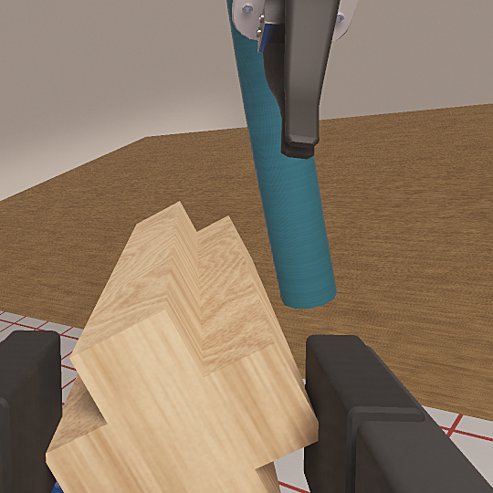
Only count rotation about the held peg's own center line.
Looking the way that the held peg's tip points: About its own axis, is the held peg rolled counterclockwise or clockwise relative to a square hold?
counterclockwise
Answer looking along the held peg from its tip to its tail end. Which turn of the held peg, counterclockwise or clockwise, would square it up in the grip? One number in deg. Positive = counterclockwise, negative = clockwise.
28
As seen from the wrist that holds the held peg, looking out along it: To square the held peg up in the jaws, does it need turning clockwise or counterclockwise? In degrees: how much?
28° clockwise
